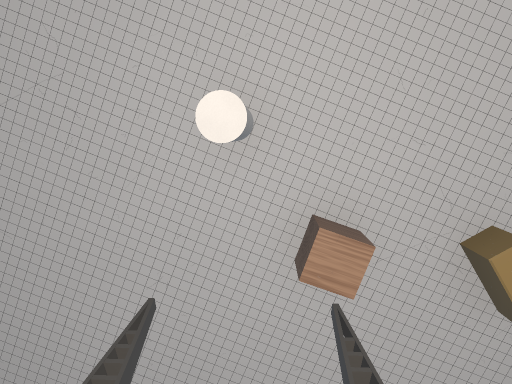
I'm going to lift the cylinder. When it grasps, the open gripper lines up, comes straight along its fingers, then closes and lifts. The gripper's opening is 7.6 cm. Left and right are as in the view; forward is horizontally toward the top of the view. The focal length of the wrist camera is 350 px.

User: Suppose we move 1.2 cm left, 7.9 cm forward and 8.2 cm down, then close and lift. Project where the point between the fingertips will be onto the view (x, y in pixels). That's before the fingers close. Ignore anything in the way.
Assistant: [233, 125]

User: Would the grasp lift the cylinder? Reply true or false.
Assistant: true
